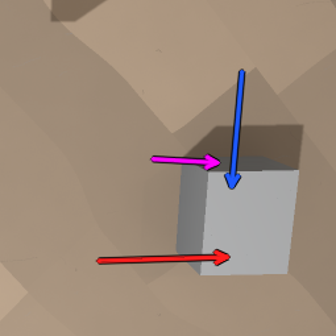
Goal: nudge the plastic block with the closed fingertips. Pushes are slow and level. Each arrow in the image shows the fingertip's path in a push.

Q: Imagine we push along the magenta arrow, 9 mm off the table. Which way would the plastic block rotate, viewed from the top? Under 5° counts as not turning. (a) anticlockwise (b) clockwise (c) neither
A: b

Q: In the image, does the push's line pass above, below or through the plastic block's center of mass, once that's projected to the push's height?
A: Above it

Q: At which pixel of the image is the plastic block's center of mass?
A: [232, 213]
